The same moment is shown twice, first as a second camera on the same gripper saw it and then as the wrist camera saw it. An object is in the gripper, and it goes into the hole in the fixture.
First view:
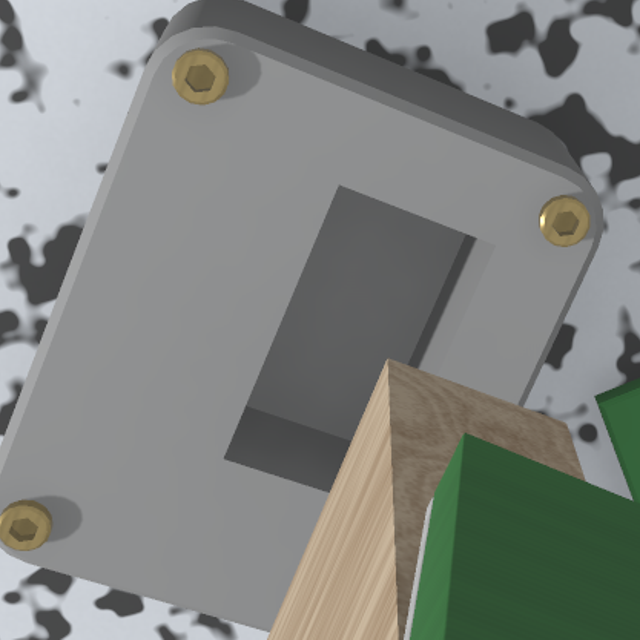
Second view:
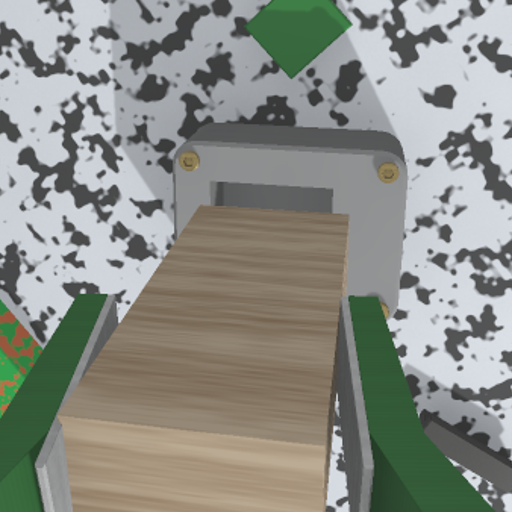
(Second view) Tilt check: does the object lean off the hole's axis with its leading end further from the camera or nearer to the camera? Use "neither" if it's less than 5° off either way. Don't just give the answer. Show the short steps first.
If it were straight, the object would be seen about 26° from end-on
It's seen about 29° from end-on
Its rear end leans 29 - 26 = 3° further from the camera, so its leading end points nearer to the camera
So: neither
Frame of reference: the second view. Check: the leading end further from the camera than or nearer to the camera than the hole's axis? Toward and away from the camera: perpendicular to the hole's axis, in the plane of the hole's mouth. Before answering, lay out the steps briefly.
The second view: leading end at (273, 245), hole at (270, 216)
The first view: leading end at (408, 547), hole at (358, 352)
Let g be the gap along the axis, d the offset away from the second view's camera, and s the offset to the right in the second view
s ≈ 3.4 mm
In the second view it looks 5.9 mm out along the axis: 0.4 g + 0.91 d - 0.02 s = 5.9
In the first view it looks 18.8 mm out along the axis: 0.37 g - 0.66 d + 0.65 s = 18.8
Solving: g = 31.7 mm, d = -7.4 mm
So: Nearer
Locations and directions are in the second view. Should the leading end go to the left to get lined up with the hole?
Yes
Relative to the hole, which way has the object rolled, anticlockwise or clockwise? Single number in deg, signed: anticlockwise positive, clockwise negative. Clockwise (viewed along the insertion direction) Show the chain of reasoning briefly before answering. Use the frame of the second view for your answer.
Across its leading end, its midline runs from (201, 239) to (348, 250)
Matched to the hole, that would run from (201, 239) to (347, 251)
So it's rolled about 0°
So: 0
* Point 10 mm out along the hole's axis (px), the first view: (362, 387)
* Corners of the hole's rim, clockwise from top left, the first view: (338, 184), (496, 245), (377, 508), (223, 459)
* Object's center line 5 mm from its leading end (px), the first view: (410, 572)
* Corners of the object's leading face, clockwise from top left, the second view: (200, 204), (349, 214), (346, 285), (203, 273)
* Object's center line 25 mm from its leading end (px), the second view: (252, 306)
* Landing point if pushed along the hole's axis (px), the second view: (290, 197)
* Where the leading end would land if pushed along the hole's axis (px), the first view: (389, 412)
